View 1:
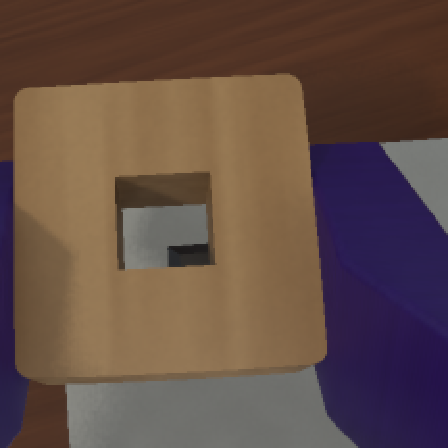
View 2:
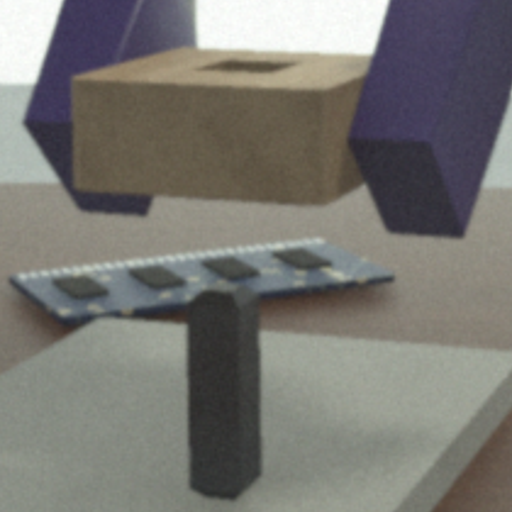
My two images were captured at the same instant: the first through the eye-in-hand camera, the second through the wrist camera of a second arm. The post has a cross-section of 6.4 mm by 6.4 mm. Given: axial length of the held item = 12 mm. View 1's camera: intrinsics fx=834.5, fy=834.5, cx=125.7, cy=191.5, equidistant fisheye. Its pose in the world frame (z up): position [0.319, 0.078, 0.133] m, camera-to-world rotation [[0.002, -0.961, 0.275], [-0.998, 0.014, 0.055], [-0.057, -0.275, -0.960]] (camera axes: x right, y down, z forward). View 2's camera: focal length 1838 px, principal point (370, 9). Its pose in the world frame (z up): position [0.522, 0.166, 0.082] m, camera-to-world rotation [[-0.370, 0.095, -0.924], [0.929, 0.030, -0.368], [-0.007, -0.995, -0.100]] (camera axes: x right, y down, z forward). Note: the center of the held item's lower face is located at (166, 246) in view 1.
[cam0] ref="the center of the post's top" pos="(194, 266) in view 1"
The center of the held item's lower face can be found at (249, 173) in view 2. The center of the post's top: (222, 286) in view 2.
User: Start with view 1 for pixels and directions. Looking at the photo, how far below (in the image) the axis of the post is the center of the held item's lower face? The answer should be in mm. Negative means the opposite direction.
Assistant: 0.2
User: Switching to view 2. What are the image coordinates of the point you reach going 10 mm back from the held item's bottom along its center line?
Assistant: (248, 85)
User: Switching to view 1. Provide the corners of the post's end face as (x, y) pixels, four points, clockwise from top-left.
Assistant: (179, 254), (207, 252), (209, 279), (181, 281)
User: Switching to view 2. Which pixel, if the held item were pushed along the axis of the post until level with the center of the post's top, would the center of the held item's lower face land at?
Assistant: (251, 288)
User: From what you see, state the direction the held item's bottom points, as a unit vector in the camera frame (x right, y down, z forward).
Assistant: [0.01, 1.00, 0.10]
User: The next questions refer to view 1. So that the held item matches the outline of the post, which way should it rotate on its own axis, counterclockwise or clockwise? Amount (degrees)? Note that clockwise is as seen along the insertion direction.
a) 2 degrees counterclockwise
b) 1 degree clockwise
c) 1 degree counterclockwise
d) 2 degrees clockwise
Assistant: a
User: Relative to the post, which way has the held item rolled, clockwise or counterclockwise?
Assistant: clockwise
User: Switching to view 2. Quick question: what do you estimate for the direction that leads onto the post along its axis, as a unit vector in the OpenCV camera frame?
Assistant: [0.01, 1.00, 0.10]
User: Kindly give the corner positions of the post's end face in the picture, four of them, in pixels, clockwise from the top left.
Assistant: (202, 289), (214, 282), (243, 284), (231, 291)
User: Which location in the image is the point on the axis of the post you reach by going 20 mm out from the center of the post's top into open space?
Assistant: (220, 112)
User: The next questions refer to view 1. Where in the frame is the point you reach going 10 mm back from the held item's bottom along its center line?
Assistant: (164, 225)
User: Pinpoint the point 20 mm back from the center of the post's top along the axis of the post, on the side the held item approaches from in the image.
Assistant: (199, 230)
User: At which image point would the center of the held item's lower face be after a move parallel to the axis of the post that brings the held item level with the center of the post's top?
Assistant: (167, 268)
